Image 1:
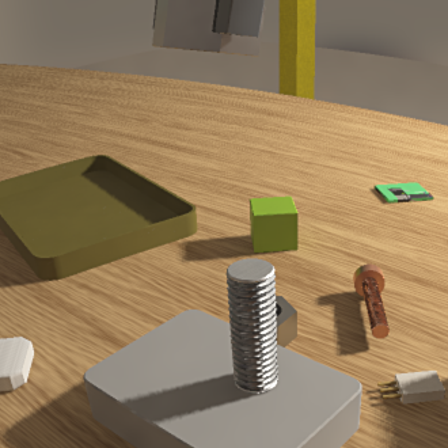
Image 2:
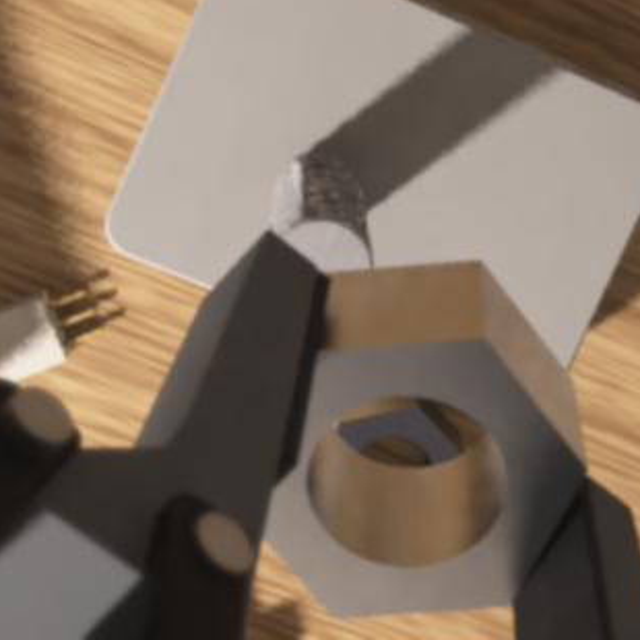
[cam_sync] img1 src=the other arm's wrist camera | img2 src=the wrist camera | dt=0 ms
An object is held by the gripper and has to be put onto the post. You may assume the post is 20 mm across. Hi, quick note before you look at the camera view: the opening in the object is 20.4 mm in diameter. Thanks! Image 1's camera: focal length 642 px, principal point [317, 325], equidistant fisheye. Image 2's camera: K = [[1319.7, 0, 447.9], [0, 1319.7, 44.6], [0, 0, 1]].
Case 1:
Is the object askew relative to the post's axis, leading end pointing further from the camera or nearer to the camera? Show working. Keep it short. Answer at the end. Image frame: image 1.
If it were straight, the object would be seen about 82° from end-on
It's seen about 90° from end-on
Its rear end leans 90 - 82 = 8° further from the camera, so its leading end points nearer to the camera
Final answer: nearer
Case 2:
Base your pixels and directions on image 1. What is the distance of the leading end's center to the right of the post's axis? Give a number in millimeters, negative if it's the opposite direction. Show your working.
Leading end at [204, 50], post at [250, 268]
Gap along the axis ≈ 87.9 mm
Pushed straight on, it lands at [217, 280]
Its miss has a component of 34.1 px to the left
Scale that way ≈ 2.55 px/mm
Offset = 34.1 / 2.55 = 13.4 mm
Final answer: -13.4
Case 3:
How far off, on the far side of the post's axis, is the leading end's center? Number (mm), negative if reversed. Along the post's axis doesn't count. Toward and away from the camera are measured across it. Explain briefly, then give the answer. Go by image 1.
Image 1: leading end at [204, 50], post at [250, 268]
Image 2: leading end at [411, 391], post at [320, 270]
Let g be the gap along the axis, d the offset away from image 1's camera, and s the offset to the right in image 1
s ≈ -13.4 mm
In image 1 it looks 73.8 mm out along the axis: 0.88 g + 0.47 d + 0.01 s = 73.8
In image 2 it looks 14.0 mm out along the axis: 0.29 g + 0.91 d + 0.31 s = 14.0
Solving: g = 88.4 mm, d = -8.2 mm
Final answer: -8.2
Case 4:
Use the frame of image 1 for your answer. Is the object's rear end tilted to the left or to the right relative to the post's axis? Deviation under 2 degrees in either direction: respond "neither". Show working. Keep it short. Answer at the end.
Leading end at [204, 50]
10 mm back along its center line: [207, 21]
If it were straight, that would be at [203, 21]
The difference has a component of 4.7 px to the right
At about 3.03 px/mm, that's 4.7 / 3.03 = 1.6 mm
Its rear end leans asin(1.6 / 10) = 9° that way, so its leading end points to the left
Final answer: right
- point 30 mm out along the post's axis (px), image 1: [247, 198]
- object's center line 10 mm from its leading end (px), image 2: [408, 443]
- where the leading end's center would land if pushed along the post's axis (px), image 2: [374, 203]
